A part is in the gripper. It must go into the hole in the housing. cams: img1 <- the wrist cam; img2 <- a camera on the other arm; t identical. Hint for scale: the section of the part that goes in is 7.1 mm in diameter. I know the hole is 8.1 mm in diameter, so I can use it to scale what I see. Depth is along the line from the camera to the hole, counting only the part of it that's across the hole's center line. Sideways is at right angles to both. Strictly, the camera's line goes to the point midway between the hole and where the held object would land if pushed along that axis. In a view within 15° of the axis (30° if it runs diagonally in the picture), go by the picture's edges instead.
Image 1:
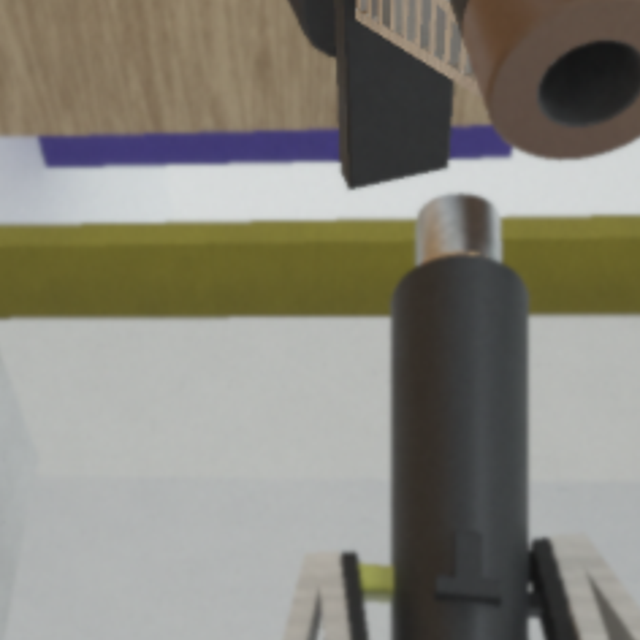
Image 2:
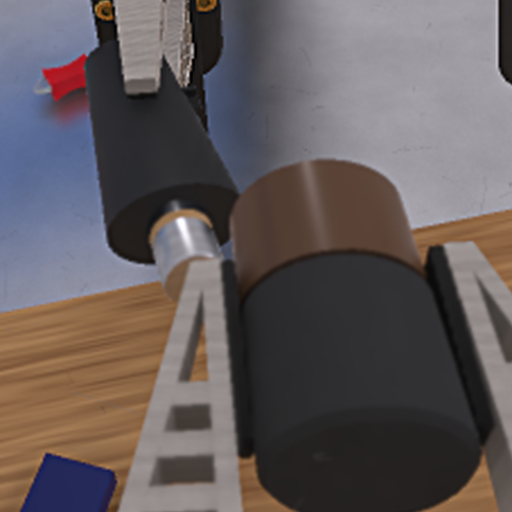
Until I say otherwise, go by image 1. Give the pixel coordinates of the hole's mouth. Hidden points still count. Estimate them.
(591, 85)
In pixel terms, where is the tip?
(458, 215)
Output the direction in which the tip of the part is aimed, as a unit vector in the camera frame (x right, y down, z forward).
[0.13, -0.84, 0.52]
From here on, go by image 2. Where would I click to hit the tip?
(196, 281)
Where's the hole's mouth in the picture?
(315, 216)
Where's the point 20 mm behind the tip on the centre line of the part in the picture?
(159, 170)
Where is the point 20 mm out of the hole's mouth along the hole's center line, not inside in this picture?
(286, 80)
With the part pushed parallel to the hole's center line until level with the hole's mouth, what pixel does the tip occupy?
(196, 289)
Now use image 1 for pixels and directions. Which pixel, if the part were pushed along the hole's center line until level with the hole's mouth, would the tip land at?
(456, 208)
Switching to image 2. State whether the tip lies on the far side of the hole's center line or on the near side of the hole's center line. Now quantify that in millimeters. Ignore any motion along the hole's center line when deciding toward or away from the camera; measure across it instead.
9.4 mm to the far side
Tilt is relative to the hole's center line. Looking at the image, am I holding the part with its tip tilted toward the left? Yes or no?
No
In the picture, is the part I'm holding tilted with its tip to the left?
No
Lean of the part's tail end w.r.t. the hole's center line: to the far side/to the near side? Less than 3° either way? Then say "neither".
Far side
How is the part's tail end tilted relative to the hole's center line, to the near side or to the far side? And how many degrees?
9° to the far side
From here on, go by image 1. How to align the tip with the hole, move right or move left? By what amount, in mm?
13.4 mm right
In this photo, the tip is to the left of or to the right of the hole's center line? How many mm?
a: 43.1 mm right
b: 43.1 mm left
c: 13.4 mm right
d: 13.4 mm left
d
